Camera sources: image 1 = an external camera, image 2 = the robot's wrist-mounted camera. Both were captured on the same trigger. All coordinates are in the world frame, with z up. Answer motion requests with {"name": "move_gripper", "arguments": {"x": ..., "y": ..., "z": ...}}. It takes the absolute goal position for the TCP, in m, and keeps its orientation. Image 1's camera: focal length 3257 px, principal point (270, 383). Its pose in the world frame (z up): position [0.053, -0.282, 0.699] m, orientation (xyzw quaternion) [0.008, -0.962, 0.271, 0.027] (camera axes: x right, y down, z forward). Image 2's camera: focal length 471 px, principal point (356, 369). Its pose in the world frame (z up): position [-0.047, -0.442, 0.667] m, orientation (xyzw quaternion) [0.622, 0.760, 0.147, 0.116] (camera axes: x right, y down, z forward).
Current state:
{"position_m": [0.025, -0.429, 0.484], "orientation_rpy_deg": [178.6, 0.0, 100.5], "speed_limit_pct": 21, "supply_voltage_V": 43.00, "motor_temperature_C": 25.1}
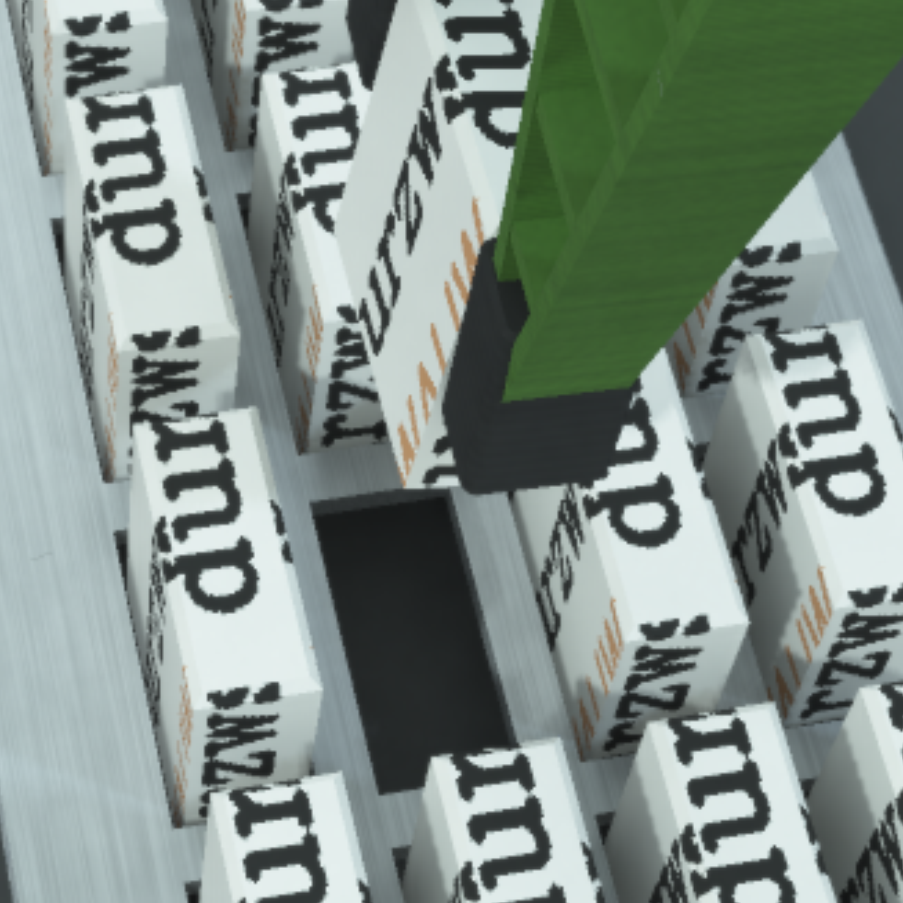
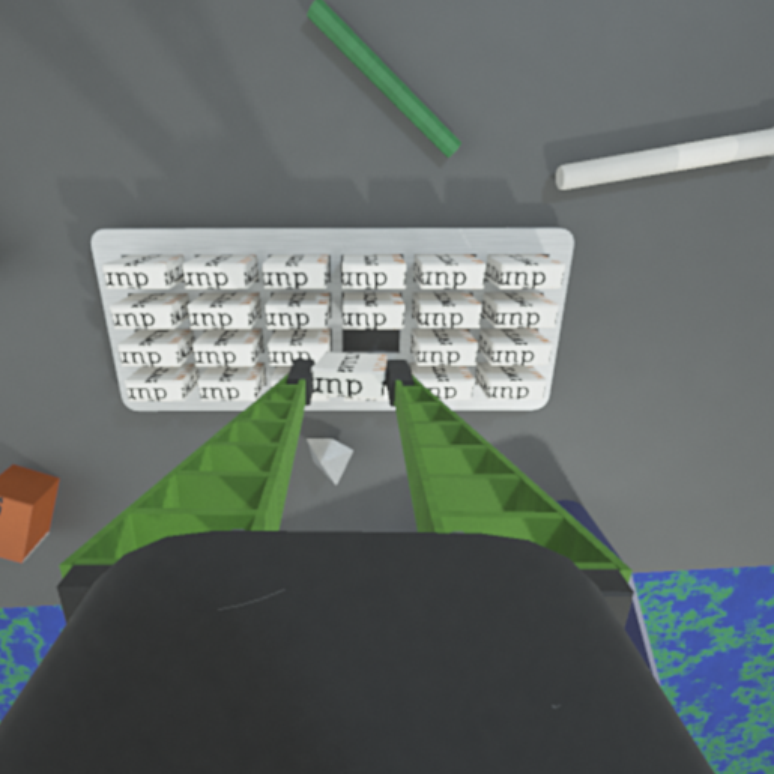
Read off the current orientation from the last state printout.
[178.6, 0.0, 100.5]

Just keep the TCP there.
{"name": "move_gripper", "arguments": {"x": 0.025, "y": -0.429, "z": 0.484}}

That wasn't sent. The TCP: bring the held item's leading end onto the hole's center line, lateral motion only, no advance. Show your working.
Now at [0.025, -0.429, 0.484]
Move by [-0.002, 0.008, 0.000]
x: 0.025 - 0.002 = 0.023
y: -0.429 + 0.008 = -0.421
z: 0.484 + 0.000 = 0.484
Answer: {"name": "move_gripper", "arguments": {"x": 0.023, "y": -0.421, "z": 0.484}}
